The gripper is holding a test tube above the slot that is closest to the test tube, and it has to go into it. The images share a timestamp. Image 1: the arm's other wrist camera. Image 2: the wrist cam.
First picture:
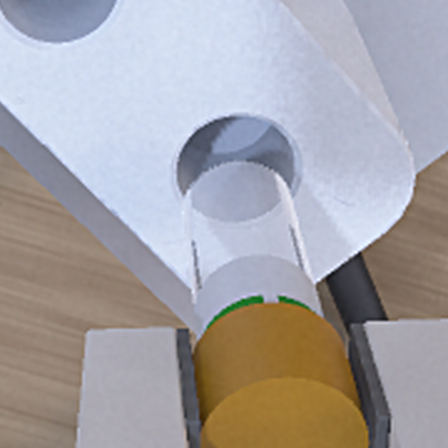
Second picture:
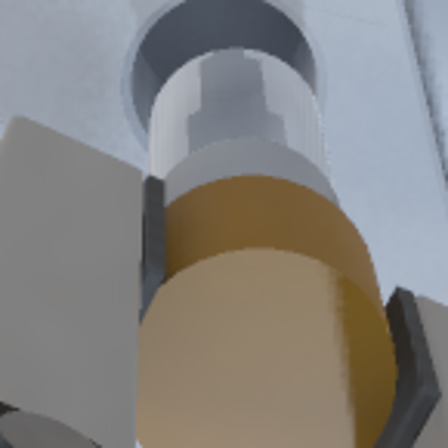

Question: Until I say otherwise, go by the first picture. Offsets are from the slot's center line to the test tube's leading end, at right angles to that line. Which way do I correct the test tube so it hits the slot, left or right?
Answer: right
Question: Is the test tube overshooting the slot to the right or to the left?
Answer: left
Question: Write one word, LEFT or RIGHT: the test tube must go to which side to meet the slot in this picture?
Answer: RIGHT
